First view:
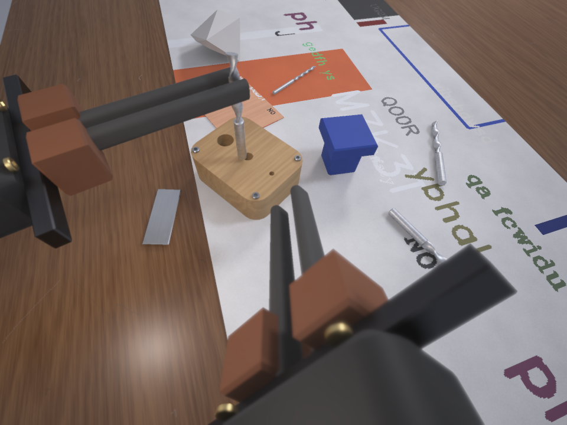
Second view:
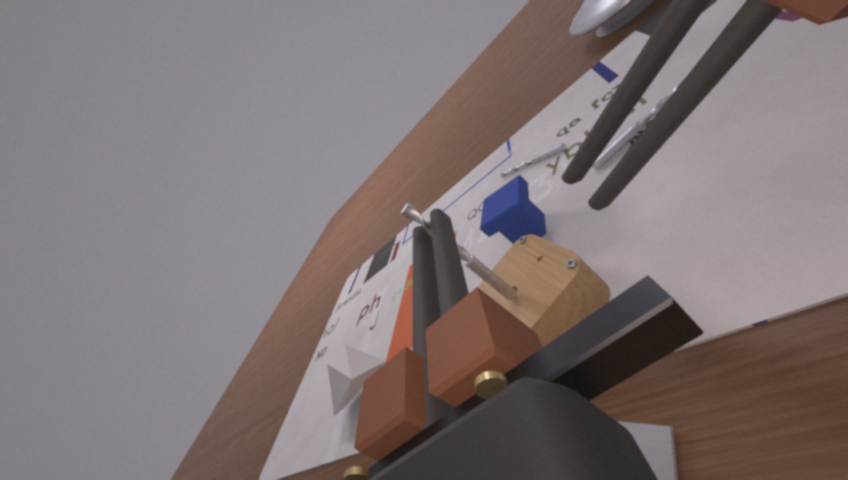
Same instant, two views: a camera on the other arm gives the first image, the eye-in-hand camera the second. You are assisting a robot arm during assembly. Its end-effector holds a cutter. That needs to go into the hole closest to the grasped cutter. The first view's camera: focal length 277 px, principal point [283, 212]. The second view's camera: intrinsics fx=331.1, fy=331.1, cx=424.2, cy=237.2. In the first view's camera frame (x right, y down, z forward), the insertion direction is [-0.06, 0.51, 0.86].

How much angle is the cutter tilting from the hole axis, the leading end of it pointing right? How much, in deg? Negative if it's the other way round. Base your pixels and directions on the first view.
0
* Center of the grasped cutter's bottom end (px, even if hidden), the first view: [242, 157]
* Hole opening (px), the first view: [247, 156]
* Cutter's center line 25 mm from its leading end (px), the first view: [239, 127]
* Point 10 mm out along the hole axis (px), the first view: [247, 145]
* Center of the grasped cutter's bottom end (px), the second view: [512, 295]
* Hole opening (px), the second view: [511, 292]
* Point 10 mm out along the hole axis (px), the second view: [498, 280]
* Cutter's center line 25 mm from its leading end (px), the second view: [476, 266]
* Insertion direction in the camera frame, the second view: [0.74, 0.59, 0.34]
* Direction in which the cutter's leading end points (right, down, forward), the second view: [0.74, 0.59, 0.34]
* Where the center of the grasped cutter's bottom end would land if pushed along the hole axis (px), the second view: [514, 297]
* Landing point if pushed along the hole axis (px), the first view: [242, 158]
